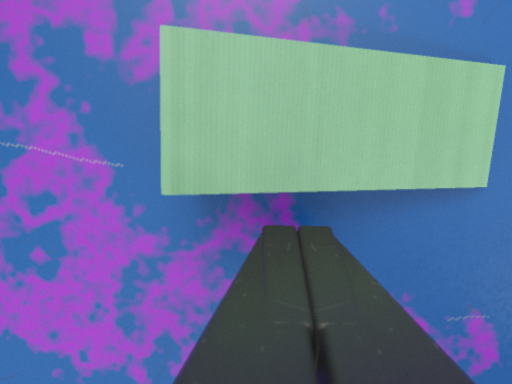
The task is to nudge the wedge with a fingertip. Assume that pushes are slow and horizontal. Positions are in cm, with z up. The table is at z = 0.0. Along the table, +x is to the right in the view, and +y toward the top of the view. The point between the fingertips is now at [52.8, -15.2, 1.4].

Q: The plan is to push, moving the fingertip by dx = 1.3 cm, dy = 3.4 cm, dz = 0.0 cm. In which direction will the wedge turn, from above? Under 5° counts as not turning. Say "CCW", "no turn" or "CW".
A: CCW
